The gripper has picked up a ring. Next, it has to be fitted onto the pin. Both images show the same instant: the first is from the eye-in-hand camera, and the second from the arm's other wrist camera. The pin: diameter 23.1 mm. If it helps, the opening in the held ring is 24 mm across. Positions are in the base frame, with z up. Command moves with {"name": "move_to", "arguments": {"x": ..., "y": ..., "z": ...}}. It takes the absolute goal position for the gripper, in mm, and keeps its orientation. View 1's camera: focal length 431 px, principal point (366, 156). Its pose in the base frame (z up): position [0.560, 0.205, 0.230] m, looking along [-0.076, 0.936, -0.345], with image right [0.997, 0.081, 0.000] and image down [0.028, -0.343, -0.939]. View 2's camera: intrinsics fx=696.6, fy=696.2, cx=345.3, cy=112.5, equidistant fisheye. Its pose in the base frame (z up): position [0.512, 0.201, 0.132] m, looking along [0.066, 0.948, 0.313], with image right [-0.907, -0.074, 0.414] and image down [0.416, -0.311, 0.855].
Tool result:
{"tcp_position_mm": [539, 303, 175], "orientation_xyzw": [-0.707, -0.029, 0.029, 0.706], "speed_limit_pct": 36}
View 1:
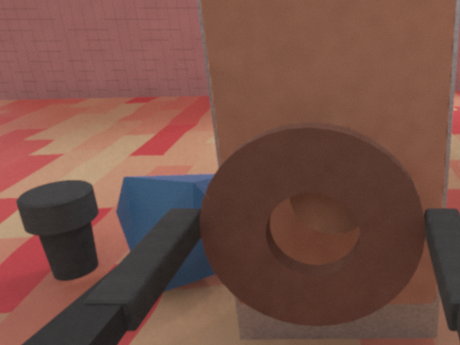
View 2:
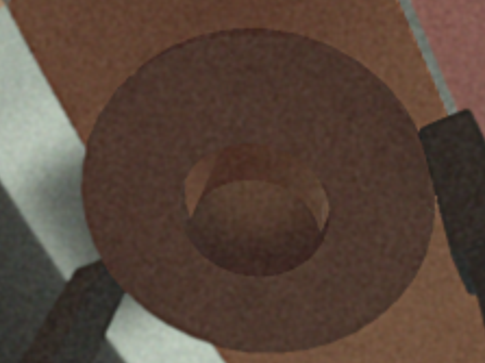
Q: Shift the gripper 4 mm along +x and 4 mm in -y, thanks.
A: {"name": "move_to", "arguments": {"x": 543, "y": 299, "z": 175}}
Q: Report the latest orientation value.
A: [-0.707, -0.029, 0.029, 0.706]
